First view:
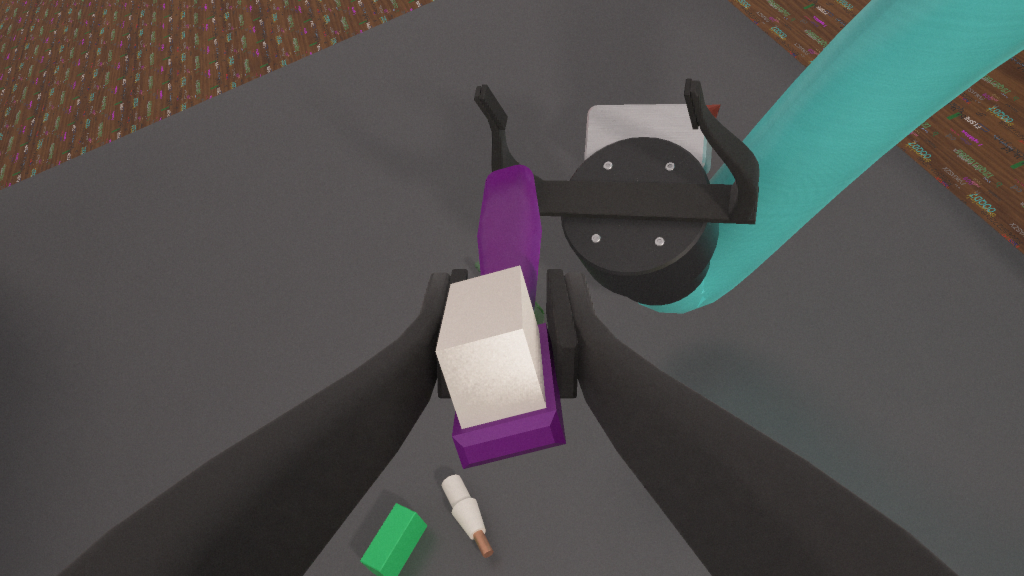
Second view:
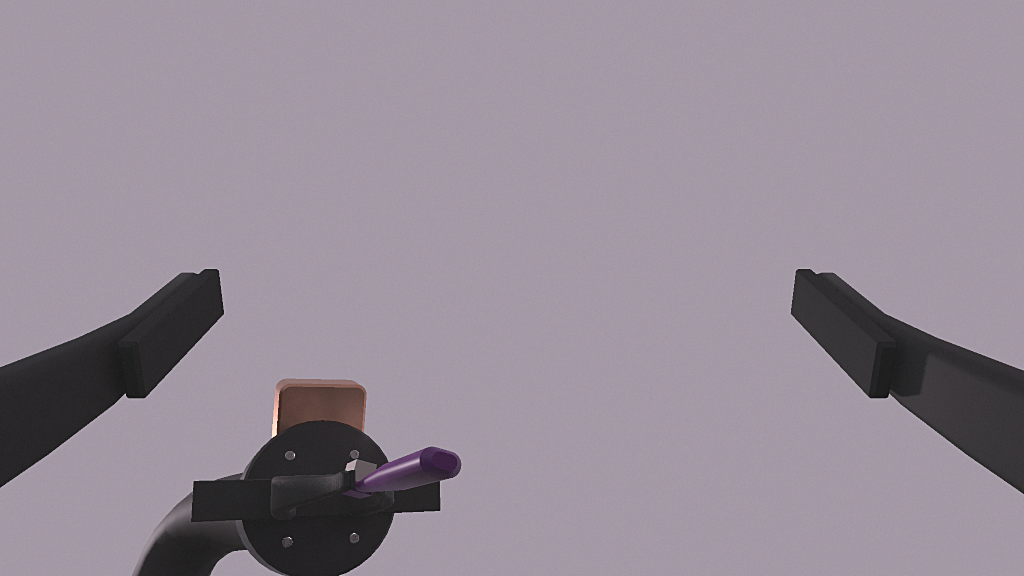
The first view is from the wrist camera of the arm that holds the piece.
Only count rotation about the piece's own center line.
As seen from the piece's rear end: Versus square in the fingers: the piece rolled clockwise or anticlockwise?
anticlockwise
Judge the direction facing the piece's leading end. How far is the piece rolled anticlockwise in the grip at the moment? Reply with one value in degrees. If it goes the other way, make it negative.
-16
